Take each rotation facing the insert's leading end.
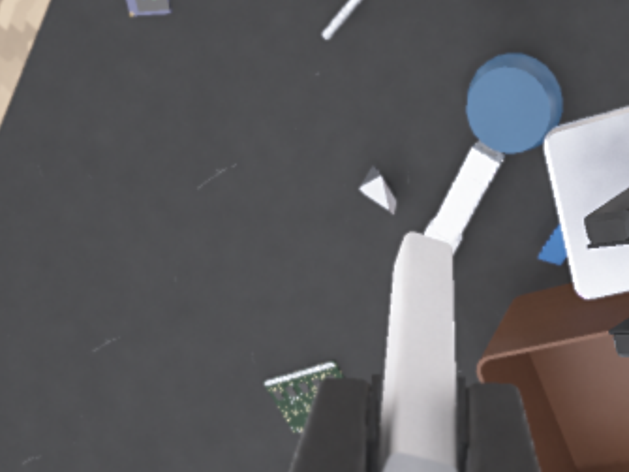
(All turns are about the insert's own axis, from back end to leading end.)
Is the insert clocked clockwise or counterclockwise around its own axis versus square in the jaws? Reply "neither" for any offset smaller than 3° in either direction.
Counterclockwise
